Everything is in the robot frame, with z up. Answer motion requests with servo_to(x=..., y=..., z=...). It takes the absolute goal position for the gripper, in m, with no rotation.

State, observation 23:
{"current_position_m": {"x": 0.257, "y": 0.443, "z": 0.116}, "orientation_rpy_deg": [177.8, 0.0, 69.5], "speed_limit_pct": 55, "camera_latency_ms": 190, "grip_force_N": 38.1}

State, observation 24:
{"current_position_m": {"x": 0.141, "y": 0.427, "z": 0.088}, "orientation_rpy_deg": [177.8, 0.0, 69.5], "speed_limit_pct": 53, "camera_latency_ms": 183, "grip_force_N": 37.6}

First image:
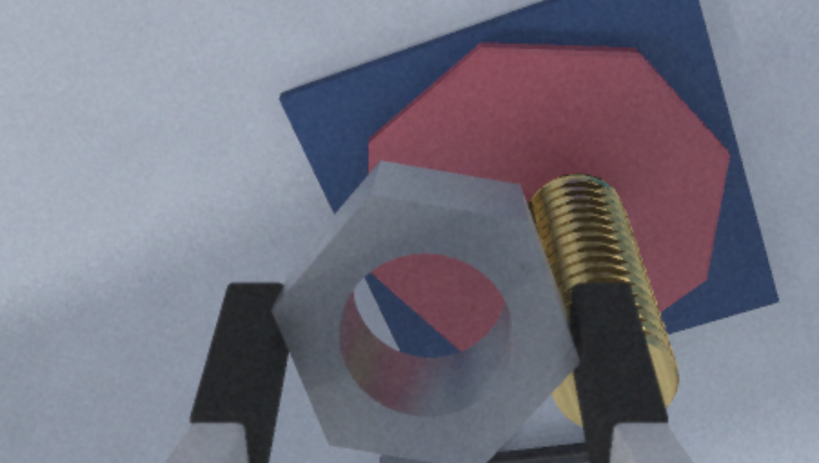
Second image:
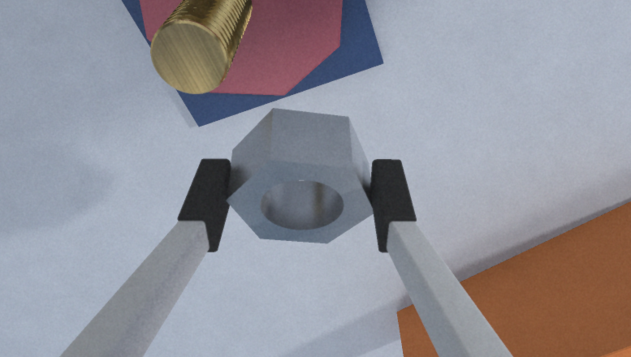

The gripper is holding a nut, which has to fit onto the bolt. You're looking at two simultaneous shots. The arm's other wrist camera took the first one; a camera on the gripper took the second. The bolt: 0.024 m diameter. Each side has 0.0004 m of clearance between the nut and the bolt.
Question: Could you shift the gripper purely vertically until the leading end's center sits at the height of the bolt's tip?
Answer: servo_to(x=0.141, y=0.427, z=0.079)
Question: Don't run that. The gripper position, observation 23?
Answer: {"x": 0.257, "y": 0.443, "z": 0.116}
